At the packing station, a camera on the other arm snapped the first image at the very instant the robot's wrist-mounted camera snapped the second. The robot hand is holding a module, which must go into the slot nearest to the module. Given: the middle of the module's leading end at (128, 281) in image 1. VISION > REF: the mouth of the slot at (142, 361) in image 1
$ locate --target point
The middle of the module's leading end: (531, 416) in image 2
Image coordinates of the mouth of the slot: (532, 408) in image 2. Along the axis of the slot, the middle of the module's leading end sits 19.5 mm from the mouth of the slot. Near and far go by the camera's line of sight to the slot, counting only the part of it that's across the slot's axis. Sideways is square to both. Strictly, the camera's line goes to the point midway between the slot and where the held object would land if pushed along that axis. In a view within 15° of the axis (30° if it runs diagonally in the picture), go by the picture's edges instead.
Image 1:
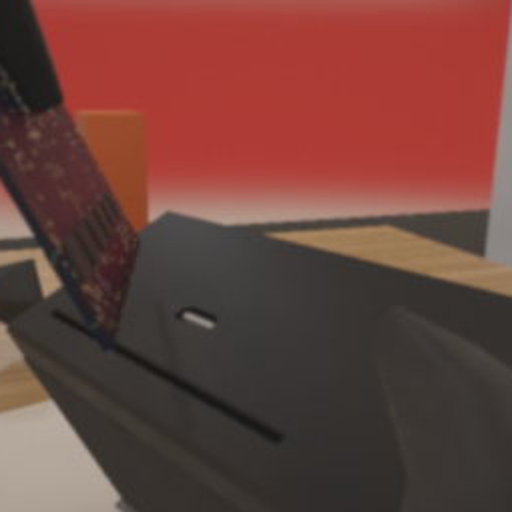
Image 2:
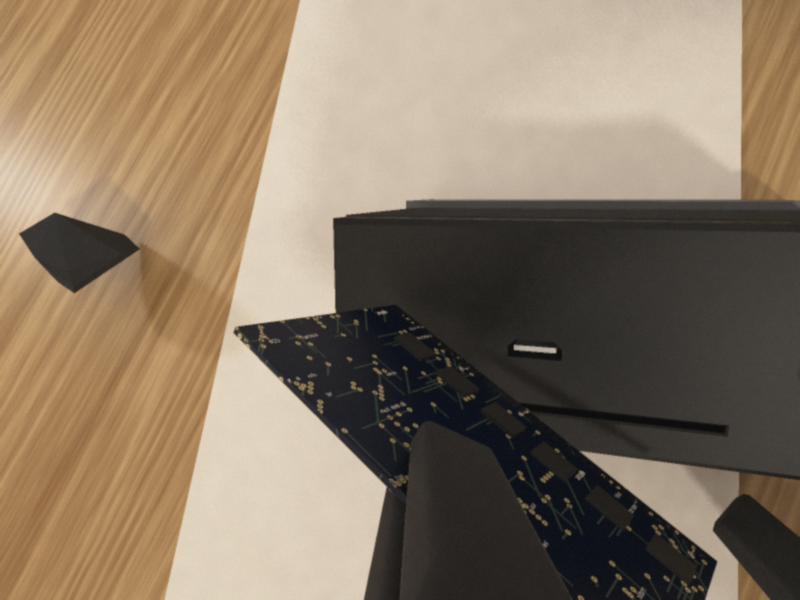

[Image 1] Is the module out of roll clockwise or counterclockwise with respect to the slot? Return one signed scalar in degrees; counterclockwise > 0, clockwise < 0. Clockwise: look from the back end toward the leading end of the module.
-29

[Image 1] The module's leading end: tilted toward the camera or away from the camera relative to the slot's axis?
toward
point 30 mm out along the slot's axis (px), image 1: (80, 253)
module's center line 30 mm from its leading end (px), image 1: (54, 152)
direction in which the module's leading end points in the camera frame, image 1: [0.44, 0.85, 0.30]
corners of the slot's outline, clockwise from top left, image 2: (378, 388), (716, 426), (716, 433), (378, 394)
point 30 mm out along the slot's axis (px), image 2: (516, 453)
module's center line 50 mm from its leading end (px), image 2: (419, 482)
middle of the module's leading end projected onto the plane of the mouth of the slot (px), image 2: (540, 391)
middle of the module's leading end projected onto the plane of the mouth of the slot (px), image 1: (165, 349)
